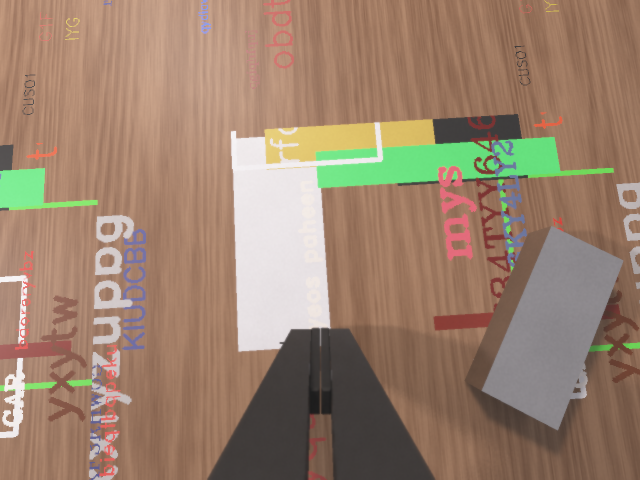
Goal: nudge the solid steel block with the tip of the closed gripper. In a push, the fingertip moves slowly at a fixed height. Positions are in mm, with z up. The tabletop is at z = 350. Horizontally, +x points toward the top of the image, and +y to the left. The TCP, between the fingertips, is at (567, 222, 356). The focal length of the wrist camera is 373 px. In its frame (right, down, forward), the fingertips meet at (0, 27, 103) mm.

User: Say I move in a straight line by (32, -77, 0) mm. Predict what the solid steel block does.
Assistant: It slides, and turns clockwise by about 30° (seen from above).
